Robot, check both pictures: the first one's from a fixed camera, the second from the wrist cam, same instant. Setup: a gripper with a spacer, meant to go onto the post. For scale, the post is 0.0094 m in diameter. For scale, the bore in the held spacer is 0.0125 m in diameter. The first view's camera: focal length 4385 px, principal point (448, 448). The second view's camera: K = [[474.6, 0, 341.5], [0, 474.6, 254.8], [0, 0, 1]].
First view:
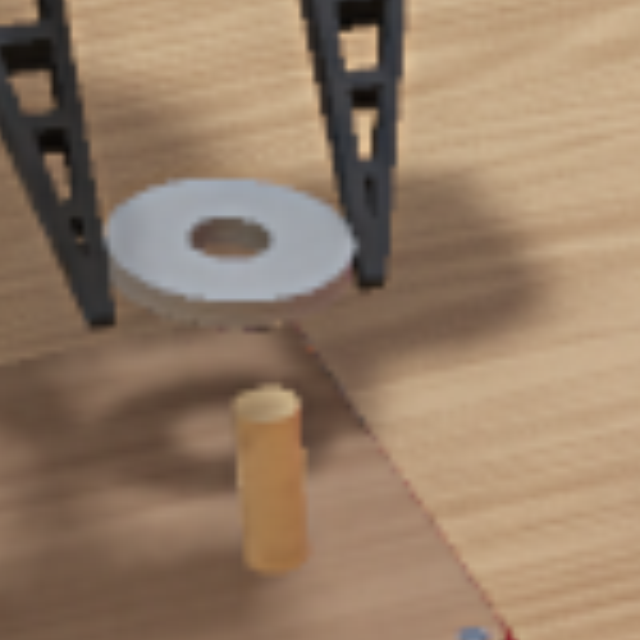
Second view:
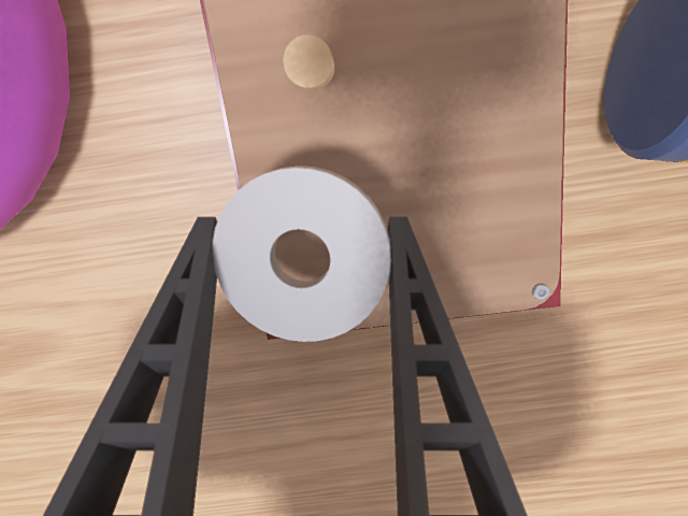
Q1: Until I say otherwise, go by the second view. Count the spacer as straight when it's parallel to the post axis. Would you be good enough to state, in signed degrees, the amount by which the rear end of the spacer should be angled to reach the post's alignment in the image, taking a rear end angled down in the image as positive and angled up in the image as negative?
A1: +3°

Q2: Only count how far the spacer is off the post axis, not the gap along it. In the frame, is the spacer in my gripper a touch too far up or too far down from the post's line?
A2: down

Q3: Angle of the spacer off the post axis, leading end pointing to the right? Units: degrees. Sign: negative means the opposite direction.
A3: 6

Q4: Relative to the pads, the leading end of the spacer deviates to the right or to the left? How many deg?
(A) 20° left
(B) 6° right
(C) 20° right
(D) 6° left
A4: B
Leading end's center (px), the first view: (228, 266)
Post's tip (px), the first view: (265, 404)
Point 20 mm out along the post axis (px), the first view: (256, 278)
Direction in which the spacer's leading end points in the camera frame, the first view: [-0.07, 0.84, 0.53]
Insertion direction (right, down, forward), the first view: [0.04, 0.86, 0.51]
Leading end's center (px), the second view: (304, 253)
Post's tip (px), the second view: (308, 61)
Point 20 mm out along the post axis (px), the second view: (299, 53)
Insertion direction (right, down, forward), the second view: [0.00, -0.32, 0.95]
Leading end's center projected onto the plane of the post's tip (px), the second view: (304, 249)
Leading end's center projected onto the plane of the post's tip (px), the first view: (229, 279)
